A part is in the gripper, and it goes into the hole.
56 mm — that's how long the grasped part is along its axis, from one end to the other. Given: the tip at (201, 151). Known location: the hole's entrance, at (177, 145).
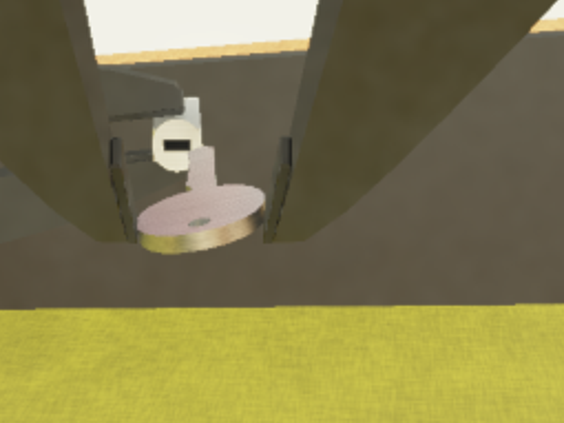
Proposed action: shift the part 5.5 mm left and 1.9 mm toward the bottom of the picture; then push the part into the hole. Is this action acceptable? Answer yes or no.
No. Turn the part 11° clockwise, as seen from its back end. Then make that move, and slide it straight in.
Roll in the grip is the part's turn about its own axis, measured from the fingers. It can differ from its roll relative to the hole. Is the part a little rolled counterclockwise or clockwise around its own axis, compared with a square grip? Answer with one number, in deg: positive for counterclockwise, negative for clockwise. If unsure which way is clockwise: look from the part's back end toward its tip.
11
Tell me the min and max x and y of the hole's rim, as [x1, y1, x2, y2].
[162, 139, 191, 151]
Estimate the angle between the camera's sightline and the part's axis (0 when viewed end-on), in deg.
14
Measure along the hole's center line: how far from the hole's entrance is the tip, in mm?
Can't tell exactly when looking along the axis: about 10 to 31 mm. A side view would settle it.
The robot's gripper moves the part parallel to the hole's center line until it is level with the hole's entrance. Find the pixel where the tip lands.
(200, 137)
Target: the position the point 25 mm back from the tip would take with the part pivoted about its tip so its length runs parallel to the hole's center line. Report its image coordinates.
(203, 184)
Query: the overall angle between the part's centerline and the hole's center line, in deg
1
